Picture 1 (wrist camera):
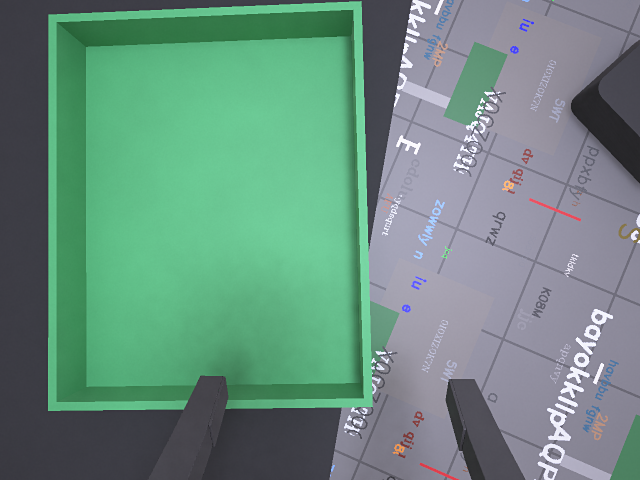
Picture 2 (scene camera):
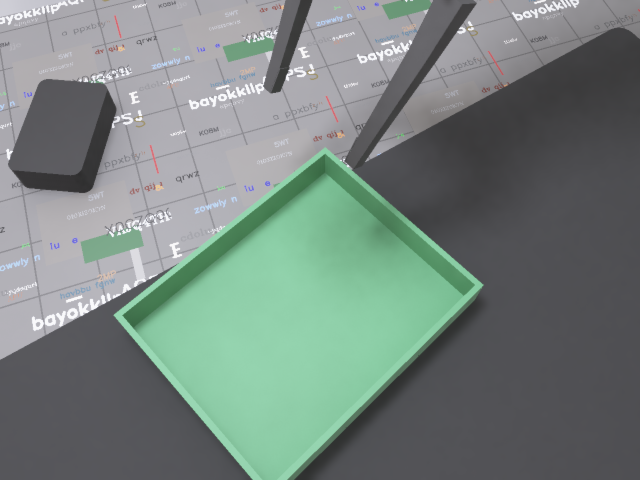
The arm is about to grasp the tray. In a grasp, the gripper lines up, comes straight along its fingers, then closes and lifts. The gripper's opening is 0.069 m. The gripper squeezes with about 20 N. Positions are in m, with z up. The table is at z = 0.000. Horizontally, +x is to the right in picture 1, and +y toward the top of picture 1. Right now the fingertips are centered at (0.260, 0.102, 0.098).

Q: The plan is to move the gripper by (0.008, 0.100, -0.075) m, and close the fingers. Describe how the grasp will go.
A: It's held firmly, and lifts cleanly.

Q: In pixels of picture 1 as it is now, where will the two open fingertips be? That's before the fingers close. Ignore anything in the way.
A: (281, 136) and (423, 135)

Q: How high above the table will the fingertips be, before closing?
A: 0.023 m

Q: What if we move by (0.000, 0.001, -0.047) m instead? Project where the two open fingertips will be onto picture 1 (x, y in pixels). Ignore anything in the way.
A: (253, 353) and (419, 354)

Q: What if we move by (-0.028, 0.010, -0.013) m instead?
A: (156, 345) and (354, 347)

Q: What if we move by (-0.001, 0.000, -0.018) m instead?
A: (234, 372) and (430, 375)

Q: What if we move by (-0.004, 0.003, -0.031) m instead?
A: (236, 356) and (416, 358)
